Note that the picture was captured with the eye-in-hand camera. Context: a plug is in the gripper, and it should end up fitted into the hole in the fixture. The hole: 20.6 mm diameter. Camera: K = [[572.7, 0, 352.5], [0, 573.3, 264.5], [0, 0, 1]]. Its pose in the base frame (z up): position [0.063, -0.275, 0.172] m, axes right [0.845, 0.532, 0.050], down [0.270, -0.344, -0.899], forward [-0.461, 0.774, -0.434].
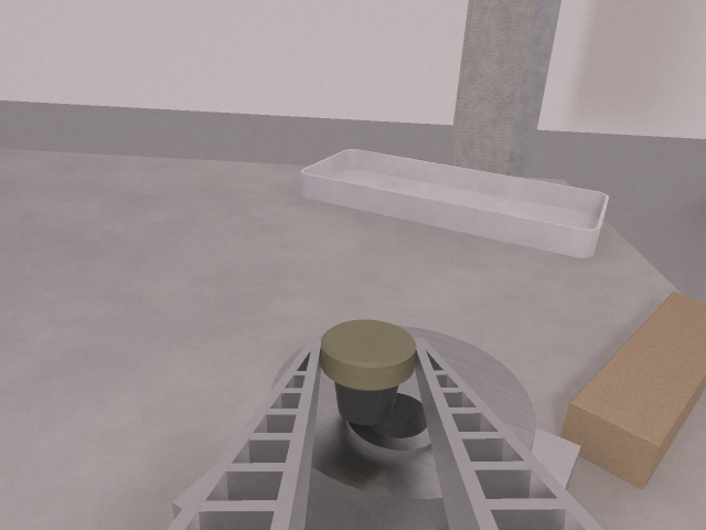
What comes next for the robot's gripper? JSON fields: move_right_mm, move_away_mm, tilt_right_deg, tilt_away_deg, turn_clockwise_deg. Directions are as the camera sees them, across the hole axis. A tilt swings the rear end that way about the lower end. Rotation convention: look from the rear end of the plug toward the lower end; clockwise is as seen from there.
{"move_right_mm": 9.4, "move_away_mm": -0.1, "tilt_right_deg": 1, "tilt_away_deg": -5, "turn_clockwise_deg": 0}
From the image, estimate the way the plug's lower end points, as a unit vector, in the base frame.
[0.06, -0.06, -1.00]
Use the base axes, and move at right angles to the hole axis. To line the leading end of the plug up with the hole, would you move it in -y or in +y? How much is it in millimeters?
+y, 4 mm
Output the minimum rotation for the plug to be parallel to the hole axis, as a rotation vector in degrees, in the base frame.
[4, 3, 0]
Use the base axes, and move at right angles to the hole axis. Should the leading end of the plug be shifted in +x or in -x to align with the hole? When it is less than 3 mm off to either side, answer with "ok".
+x
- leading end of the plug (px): x=365, y=408
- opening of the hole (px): x=395, y=414
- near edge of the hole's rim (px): x=394, y=437
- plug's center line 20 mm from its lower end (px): x=368, y=350
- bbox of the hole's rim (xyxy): [362, 392, 429, 438]
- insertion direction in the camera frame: [-0.05, 0.90, 0.43]
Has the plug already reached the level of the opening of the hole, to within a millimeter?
yes
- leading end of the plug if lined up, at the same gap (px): x=396, y=412
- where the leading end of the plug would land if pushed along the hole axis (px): x=365, y=410
